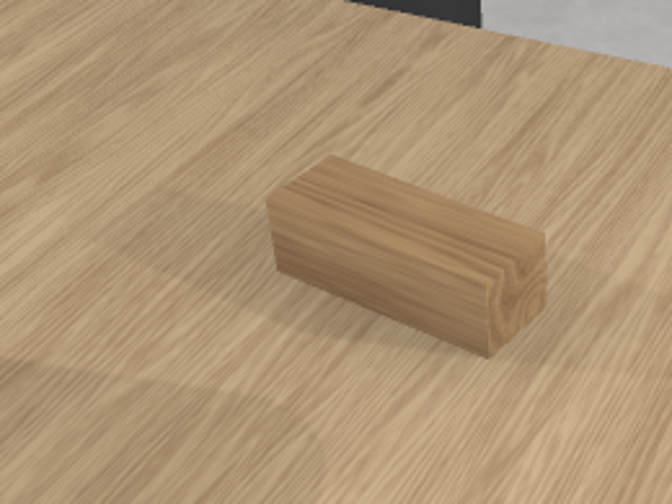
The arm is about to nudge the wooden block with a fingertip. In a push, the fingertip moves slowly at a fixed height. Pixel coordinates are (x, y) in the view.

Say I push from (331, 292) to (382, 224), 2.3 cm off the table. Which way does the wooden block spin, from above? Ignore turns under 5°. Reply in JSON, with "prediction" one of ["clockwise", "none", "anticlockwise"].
{"prediction": "clockwise"}

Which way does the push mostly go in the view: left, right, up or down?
up
